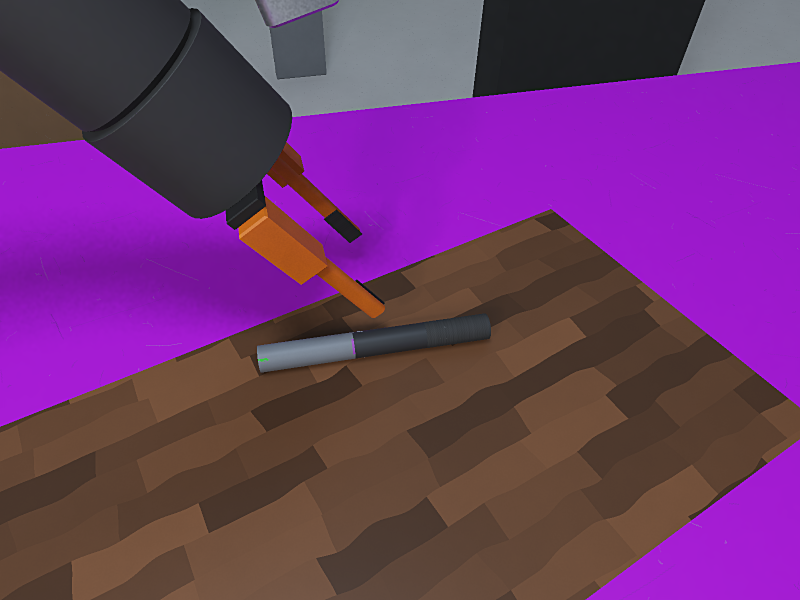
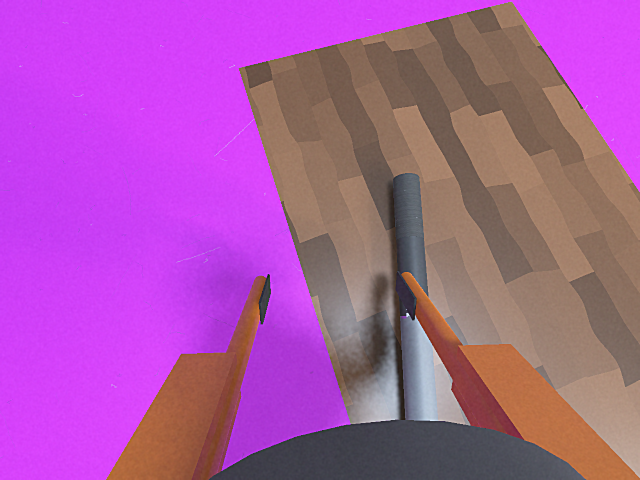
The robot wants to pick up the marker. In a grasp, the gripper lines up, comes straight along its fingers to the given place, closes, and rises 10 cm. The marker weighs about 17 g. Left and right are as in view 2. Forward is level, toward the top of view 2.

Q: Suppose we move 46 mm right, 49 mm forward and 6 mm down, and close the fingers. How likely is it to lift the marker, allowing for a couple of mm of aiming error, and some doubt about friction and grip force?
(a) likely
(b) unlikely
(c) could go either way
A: b

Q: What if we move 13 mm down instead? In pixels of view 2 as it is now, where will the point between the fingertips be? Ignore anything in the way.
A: [331, 285]

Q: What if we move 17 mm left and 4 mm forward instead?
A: [300, 275]

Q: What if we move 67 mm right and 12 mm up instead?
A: [473, 279]
